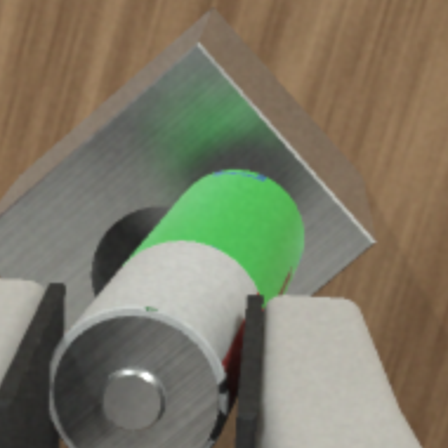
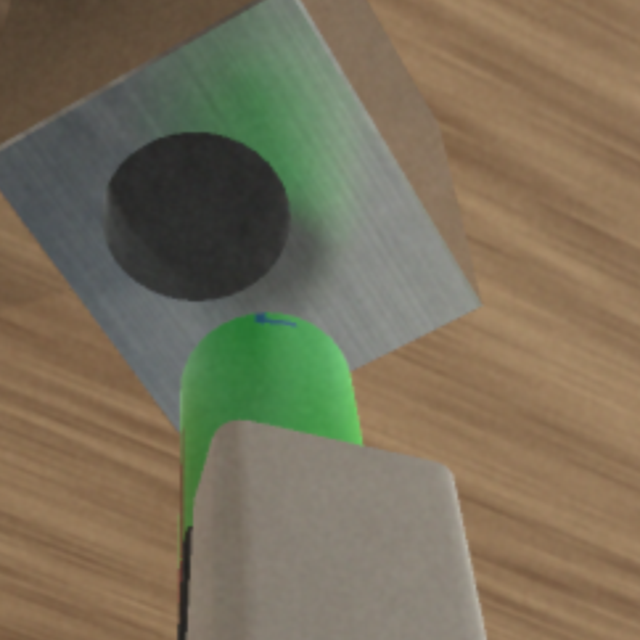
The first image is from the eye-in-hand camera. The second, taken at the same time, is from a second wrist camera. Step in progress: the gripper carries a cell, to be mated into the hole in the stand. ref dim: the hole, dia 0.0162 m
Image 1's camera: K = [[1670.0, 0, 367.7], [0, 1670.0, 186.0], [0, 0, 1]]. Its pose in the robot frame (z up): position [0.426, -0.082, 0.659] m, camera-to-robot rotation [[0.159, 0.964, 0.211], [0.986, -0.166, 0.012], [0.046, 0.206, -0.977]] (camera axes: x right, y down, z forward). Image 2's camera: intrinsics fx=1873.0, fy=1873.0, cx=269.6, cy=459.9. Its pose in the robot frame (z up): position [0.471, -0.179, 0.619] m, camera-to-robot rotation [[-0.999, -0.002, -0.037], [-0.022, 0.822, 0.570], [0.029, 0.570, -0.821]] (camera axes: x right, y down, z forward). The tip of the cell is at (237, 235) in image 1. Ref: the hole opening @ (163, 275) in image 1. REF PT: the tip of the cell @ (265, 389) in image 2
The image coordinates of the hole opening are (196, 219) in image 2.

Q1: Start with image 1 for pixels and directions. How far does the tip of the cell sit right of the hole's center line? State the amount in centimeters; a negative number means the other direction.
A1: 0.9
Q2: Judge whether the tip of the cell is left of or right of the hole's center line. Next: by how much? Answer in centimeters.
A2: right, 0.9 cm
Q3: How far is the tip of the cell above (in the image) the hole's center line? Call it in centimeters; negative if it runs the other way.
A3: 0.7
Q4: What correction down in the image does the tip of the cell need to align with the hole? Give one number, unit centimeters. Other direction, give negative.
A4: 0.7
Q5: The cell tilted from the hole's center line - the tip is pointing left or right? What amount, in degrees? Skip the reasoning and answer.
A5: right, 7°
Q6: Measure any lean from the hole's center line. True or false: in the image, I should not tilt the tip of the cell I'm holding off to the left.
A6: False
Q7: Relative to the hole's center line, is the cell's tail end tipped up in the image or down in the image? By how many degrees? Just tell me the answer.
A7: down, 1°
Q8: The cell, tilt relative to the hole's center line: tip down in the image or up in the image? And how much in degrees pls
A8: up, 1°
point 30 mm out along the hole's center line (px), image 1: (139, 356)
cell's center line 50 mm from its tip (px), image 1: (135, 396)
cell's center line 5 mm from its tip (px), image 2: (268, 416)
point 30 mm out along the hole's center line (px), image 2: (194, 411)
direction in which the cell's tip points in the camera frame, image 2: [-0.04, -0.46, 0.89]
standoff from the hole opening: 1.1 cm
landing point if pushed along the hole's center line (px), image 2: (262, 320)
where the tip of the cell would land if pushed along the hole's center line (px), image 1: (240, 211)
